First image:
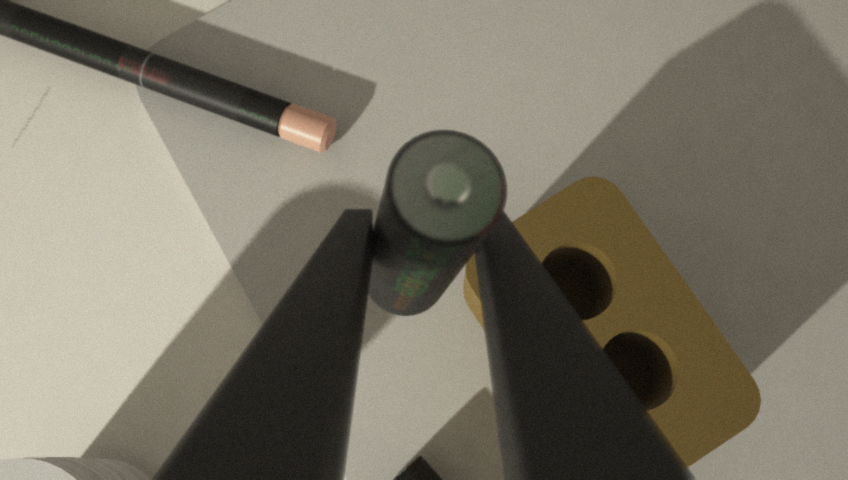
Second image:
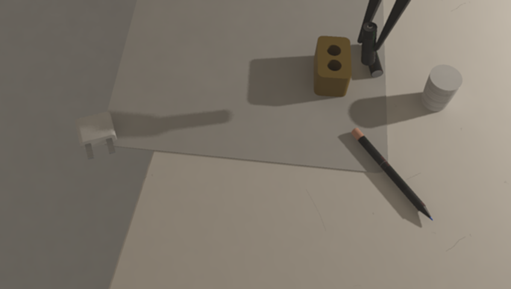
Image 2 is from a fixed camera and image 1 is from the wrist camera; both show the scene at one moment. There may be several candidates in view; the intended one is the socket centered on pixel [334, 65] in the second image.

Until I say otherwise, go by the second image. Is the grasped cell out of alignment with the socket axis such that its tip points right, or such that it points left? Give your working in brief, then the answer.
Tip at (367, 60)
50 mm back along its center line: (370, 26)
If it were straight, that would be at (378, 27)
The difference has a component of 8.4 px left
At about 1.04 px/mm, that's 8.4 / 1.04 = 8.1 mm
Its top leans asin(8.1 / 50) = 9° that way, so its tip points right
Answer: right
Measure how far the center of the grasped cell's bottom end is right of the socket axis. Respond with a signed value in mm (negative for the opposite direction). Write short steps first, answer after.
Tip at (367, 60), socket at (334, 65)
Gap along the axis ≈ 30.0 mm
Pushed straight in, it lands at (362, 78)
Its miss has a component of 30.3 px right
Scale that way ≈ 0.92 px/mm
Offset = 30.3 / 0.92 = 32.9 mm
Answer: +32.9
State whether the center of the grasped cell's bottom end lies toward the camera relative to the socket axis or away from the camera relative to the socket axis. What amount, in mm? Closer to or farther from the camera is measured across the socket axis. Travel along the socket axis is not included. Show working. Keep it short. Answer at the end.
Tip at (367, 60), socket at (334, 65)
Gap along the axis ≈ 30.0 mm
Pushed straight in, it lands at (362, 78)
Its miss has a component of 5.5 px toward the camera
Scale that way ≈ 0.71 px/mm
Offset = 5.5 / 0.71 = 7.7 mm
Answer: toward, 7.7 mm
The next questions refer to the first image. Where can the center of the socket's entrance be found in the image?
(577, 281)
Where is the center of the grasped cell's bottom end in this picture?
(404, 275)
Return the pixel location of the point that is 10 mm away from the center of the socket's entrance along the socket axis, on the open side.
(584, 274)
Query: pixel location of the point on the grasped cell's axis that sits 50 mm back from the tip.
(447, 186)
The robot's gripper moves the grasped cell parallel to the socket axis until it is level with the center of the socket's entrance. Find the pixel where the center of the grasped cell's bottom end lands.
(412, 296)
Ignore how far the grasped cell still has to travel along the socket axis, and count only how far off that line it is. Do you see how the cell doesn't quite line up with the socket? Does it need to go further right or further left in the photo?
It needs to go further right.
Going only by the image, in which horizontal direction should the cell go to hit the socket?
Rightward
